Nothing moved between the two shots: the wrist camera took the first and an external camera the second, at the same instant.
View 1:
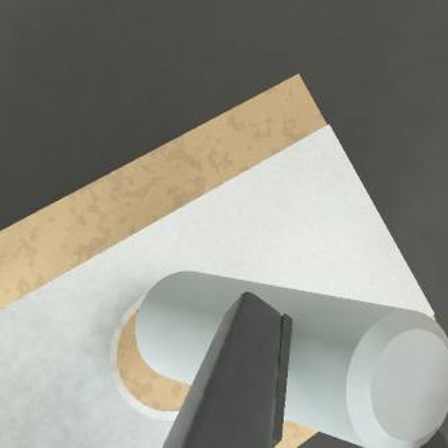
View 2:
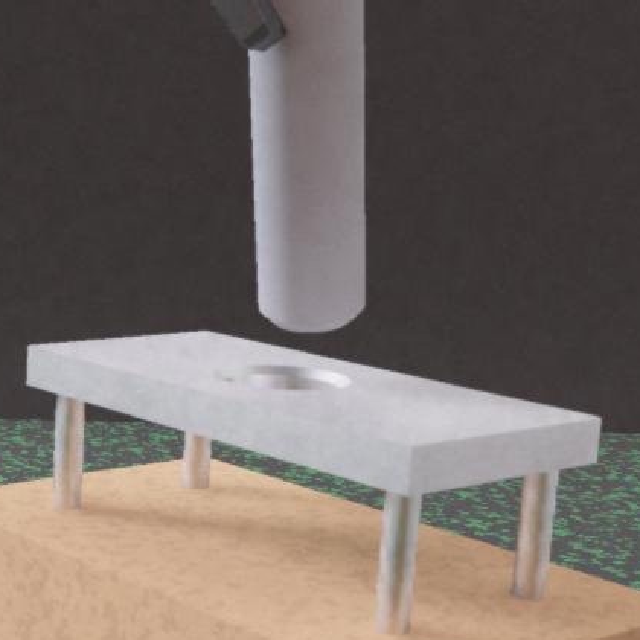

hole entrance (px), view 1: (175, 352)
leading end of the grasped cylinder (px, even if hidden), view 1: (178, 322)
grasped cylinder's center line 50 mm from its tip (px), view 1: (367, 372)
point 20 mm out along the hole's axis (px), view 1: (207, 352)
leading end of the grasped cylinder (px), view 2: (311, 316)
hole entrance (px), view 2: (281, 377)
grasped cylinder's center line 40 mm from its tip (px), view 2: (306, 69)
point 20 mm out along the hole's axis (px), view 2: (290, 252)
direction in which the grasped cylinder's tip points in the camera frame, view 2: [0.09, 0.88, 0.47]
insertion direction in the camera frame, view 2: [-0.04, 0.97, 0.23]
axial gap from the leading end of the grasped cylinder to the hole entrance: 9.7 mm
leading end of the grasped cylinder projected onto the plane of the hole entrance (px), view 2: (307, 375)
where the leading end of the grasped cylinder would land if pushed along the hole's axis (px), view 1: (164, 324)
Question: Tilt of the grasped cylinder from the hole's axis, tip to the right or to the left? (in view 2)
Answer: right
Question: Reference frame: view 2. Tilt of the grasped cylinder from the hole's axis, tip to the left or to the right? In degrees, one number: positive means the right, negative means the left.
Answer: +5
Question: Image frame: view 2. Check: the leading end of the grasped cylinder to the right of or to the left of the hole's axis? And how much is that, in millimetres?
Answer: right, 4.1 mm
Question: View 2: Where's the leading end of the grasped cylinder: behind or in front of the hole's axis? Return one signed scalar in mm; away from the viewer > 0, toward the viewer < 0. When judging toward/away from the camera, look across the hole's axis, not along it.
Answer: +3.2
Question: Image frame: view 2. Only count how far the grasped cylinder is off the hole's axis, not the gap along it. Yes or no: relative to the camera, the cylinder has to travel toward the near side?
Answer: Yes
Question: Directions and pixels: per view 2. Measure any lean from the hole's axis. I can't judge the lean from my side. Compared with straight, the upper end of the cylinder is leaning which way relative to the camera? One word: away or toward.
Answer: toward
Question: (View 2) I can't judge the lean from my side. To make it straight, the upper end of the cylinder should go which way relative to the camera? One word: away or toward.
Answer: away
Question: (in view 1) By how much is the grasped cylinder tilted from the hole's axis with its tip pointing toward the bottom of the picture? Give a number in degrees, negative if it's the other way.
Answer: -8
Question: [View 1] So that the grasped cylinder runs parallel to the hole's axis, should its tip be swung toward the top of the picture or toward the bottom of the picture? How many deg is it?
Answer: down, 8 deg
